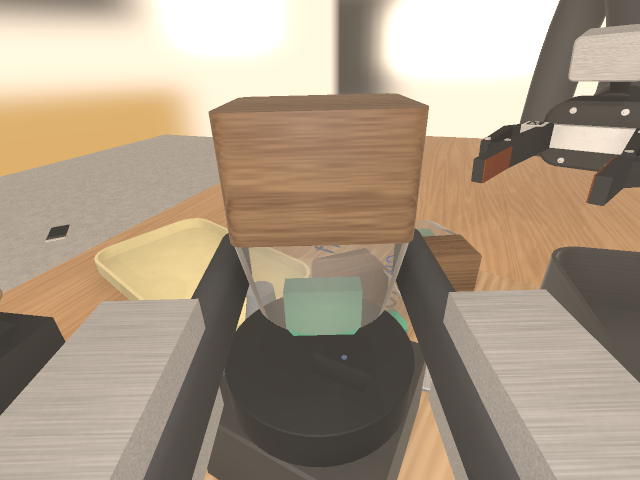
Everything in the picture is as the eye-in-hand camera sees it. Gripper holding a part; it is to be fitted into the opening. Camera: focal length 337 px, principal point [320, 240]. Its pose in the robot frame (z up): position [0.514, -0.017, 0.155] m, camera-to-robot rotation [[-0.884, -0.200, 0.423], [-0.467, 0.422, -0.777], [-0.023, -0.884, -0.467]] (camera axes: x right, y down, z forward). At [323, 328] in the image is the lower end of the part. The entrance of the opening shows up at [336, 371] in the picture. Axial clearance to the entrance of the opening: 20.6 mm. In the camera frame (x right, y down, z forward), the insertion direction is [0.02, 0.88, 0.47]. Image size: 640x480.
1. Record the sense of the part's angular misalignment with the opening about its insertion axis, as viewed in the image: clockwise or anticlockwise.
anticlockwise
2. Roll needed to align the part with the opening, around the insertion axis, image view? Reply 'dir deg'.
cw 29
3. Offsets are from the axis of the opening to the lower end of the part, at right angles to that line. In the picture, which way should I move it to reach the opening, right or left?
right
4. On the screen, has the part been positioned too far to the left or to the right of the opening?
It has been positioned too far to the left.
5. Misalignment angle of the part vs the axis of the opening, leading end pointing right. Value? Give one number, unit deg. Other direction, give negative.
0
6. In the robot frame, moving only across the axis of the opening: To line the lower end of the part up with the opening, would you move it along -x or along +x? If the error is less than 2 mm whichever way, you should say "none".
-x
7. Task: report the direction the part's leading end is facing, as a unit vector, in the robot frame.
[0.00, 0.00, -1.00]
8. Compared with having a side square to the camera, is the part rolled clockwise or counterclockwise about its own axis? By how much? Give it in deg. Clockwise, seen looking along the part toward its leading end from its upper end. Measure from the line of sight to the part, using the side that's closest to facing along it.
0°
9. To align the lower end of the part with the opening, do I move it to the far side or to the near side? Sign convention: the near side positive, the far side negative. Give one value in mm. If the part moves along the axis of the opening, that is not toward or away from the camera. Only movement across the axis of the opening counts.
-0.8
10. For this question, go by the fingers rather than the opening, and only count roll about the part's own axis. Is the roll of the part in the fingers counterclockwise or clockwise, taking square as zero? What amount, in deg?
0°
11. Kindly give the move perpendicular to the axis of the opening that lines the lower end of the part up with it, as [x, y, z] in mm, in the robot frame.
[-3.3, -2.5, 0.0]
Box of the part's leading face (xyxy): [293, 321, 354, 335]
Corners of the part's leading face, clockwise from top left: [294, 322], [352, 321], [354, 334], [293, 335]
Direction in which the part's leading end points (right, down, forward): [0.02, 0.88, 0.47]
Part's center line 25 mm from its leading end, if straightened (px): [322, 261]
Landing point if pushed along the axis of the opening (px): [324, 373]
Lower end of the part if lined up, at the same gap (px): [336, 326]
